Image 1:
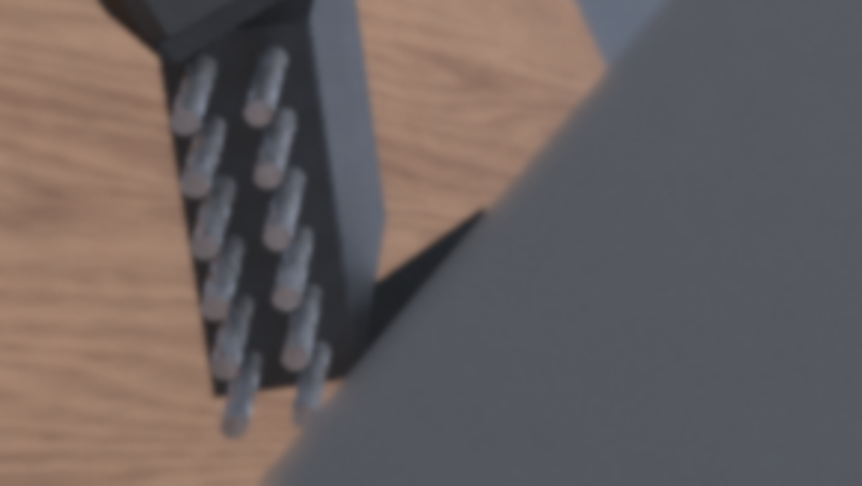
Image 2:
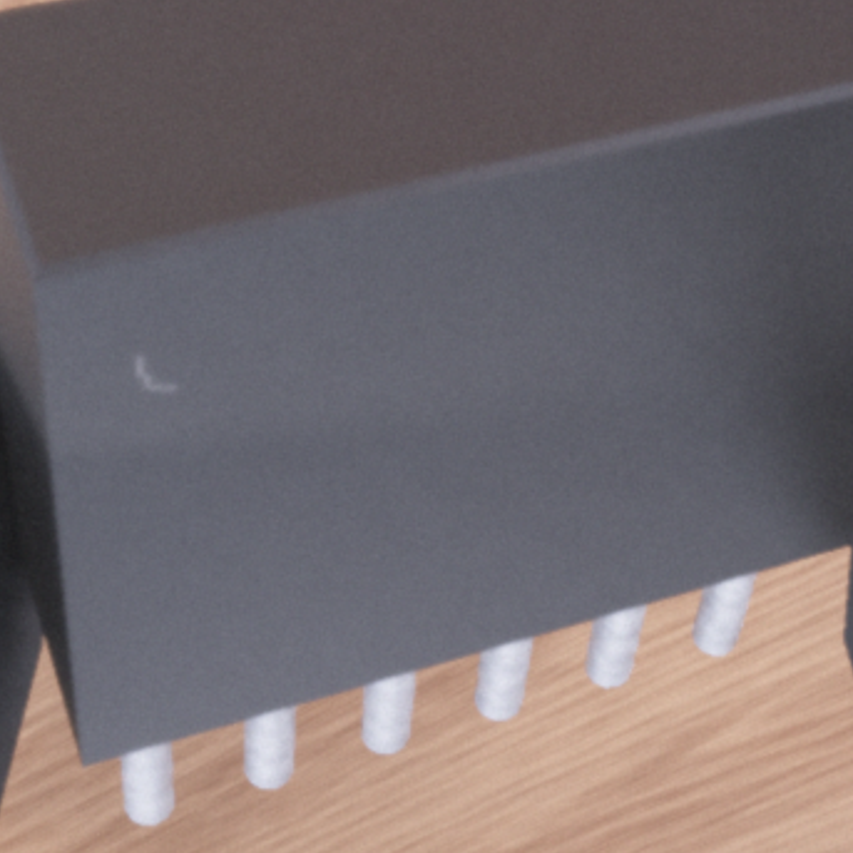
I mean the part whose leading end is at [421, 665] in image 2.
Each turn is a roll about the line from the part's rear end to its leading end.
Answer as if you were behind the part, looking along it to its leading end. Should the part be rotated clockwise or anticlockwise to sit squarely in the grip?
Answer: Clockwise

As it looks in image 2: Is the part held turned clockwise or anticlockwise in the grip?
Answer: Anticlockwise

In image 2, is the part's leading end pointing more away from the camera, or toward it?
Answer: Away
